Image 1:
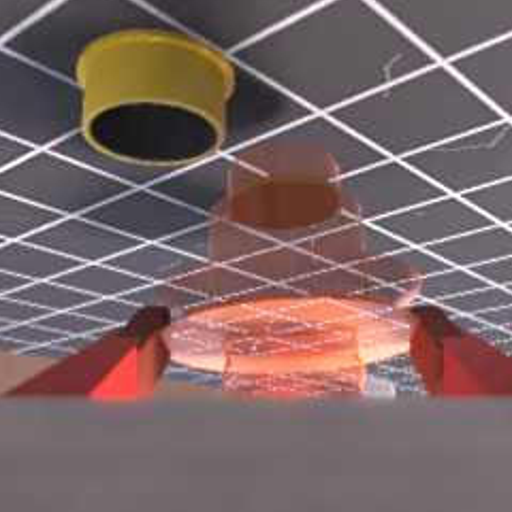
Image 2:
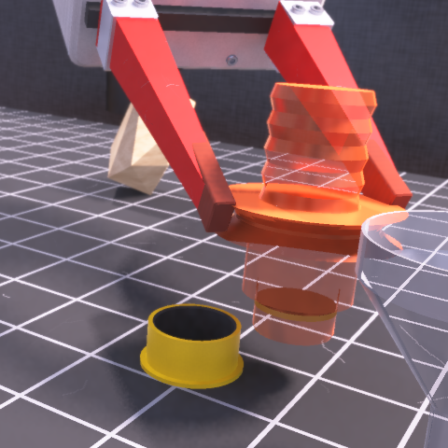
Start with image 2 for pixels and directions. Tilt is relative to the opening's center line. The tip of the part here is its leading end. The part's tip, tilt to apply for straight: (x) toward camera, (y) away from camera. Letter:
y
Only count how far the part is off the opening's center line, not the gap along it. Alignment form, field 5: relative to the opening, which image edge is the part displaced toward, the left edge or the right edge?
Right edge
